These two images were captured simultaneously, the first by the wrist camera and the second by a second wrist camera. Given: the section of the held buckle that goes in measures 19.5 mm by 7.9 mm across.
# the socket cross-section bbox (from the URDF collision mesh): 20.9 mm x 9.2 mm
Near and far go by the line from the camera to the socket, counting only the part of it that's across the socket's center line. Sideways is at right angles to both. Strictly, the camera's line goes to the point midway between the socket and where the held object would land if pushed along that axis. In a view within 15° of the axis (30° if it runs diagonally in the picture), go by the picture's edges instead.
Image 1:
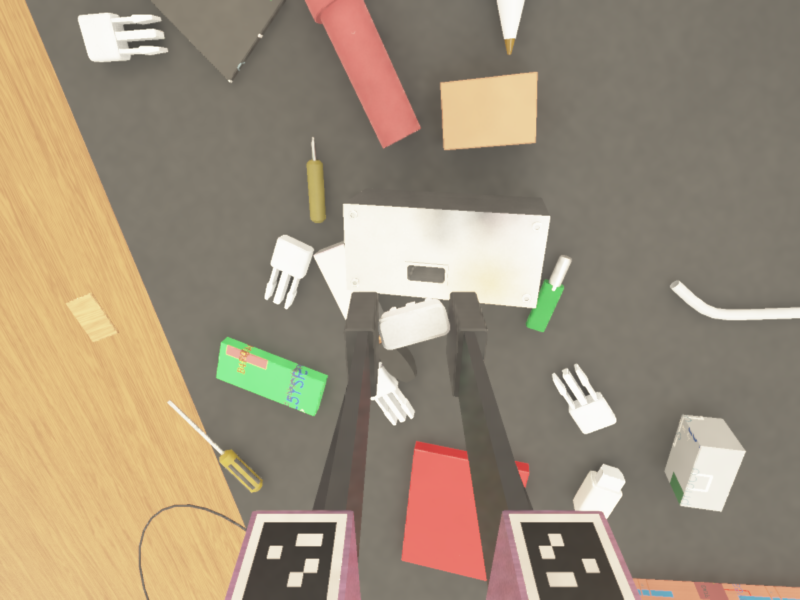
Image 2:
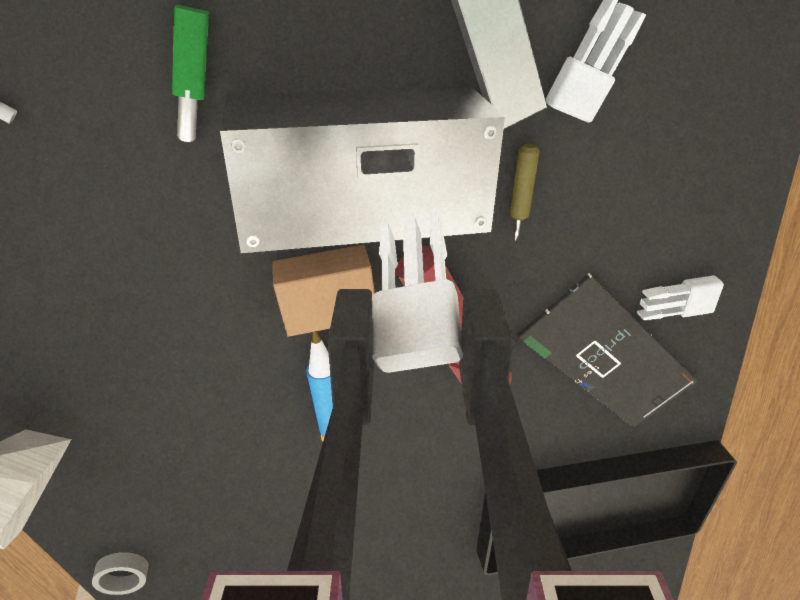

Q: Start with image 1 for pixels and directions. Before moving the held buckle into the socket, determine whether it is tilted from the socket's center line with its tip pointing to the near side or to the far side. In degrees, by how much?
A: 21.7° to the far side

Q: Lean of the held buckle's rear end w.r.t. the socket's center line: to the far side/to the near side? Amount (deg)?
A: 21.7° to the near side

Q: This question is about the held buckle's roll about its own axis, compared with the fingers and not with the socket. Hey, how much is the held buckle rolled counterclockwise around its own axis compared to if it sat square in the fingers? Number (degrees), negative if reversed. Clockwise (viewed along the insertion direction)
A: 15.6

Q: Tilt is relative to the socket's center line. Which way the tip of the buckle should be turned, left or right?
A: It should be turned to the right.

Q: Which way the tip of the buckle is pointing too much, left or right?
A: It points too much to the left.

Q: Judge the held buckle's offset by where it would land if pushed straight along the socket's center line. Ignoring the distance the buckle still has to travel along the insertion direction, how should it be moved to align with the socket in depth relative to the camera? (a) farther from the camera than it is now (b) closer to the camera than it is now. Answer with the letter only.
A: a

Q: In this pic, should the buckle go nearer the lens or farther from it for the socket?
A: Farther

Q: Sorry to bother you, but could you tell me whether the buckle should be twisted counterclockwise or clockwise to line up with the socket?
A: Clockwise

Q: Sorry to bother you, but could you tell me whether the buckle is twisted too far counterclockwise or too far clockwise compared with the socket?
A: Counterclockwise
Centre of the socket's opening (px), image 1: (425, 274)
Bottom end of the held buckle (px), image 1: (412, 311)
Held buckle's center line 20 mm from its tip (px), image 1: (413, 316)
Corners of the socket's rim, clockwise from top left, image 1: (407, 264), (445, 267), (444, 283), (406, 280)
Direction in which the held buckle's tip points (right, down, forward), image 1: [0.02, -0.09, 1.00]
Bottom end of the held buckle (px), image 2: (411, 225)
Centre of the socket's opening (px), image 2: (387, 161)
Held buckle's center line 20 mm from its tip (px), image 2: (414, 275)
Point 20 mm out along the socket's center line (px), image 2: (398, 182)
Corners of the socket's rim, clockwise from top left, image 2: (360, 151), (414, 148), (414, 171), (361, 174)
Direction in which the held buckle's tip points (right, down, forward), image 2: [-0.02, -0.82, 0.57]
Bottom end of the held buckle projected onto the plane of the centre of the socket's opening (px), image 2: (384, 165)
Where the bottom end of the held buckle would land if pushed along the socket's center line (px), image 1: (428, 272)

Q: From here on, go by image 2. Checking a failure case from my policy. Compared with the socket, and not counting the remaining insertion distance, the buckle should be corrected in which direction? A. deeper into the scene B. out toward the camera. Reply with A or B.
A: B
